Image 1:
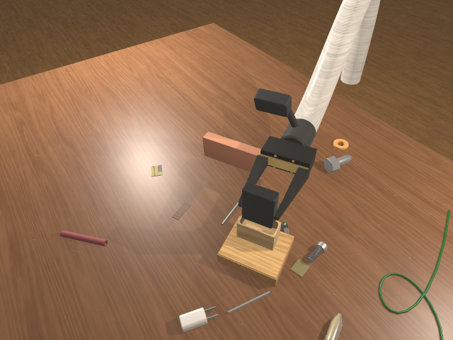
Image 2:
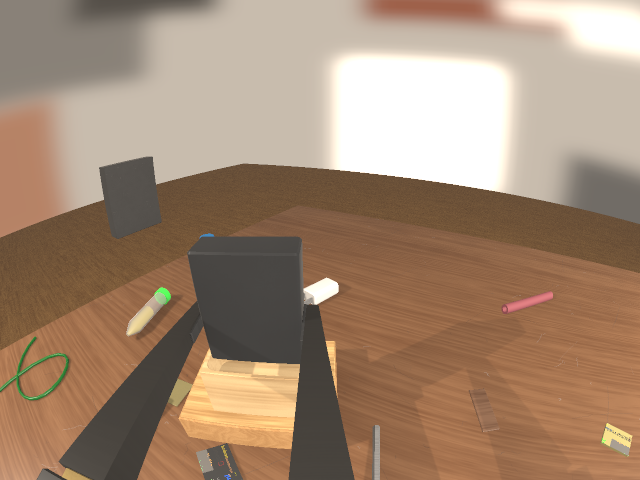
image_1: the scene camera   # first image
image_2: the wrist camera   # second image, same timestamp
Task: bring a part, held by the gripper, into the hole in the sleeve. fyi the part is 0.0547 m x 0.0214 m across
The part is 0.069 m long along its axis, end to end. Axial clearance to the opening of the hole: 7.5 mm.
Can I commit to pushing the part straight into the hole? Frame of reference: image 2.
Yes. It's lined up and straight, so guide it straight in.

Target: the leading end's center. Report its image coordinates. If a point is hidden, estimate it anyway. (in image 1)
(258, 218)

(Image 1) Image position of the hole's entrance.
(259, 222)

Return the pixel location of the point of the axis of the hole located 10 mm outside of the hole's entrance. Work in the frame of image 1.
(259, 219)

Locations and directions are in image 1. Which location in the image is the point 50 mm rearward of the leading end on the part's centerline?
(259, 199)

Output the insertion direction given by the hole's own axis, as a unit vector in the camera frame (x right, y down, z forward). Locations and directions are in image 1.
[0.03, 0.71, 0.70]

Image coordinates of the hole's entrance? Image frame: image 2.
(258, 357)

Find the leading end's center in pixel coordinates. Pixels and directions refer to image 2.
(259, 350)

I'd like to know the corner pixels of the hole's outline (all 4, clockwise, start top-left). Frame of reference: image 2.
(217, 339), (310, 343), (308, 376), (204, 369)

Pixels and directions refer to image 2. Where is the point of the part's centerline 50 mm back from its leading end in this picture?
(248, 278)

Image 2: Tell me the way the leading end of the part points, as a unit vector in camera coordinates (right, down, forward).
[0.00, 0.92, 0.39]

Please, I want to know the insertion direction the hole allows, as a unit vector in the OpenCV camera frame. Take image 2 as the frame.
[0.00, 0.92, 0.38]

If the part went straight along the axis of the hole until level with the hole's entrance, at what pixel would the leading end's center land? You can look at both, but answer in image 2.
(260, 359)

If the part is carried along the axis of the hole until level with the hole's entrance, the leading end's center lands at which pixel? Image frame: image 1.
(258, 221)

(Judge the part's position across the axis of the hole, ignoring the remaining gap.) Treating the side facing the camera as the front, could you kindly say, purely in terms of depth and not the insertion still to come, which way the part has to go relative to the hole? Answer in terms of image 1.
Toward the front

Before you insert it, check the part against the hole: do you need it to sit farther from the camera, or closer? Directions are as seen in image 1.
Closer
